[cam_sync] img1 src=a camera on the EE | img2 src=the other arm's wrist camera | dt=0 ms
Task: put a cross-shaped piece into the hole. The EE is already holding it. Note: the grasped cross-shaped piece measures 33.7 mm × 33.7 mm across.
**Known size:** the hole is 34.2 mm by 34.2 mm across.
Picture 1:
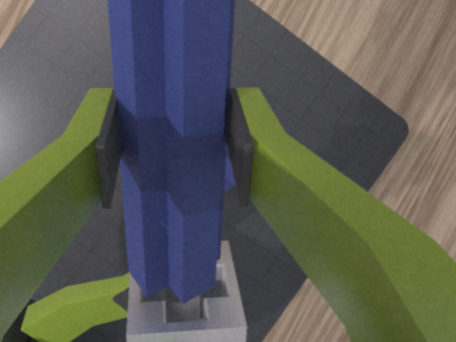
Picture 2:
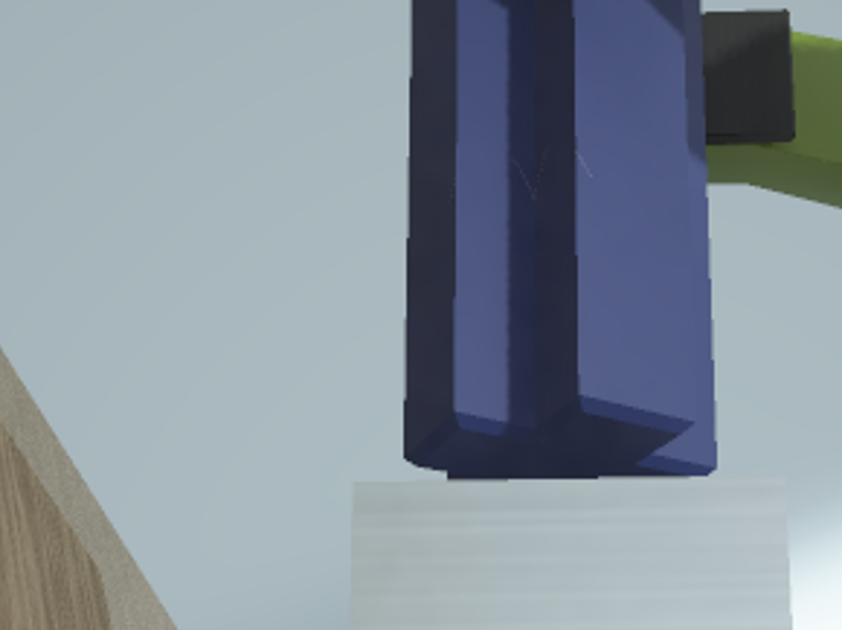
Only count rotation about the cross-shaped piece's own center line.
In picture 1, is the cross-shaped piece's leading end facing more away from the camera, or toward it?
Away
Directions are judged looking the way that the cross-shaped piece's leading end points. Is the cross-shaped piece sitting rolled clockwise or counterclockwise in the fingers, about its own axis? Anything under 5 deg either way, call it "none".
Counterclockwise
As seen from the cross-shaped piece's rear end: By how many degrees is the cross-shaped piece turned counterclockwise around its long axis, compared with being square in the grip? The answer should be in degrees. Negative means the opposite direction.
+32
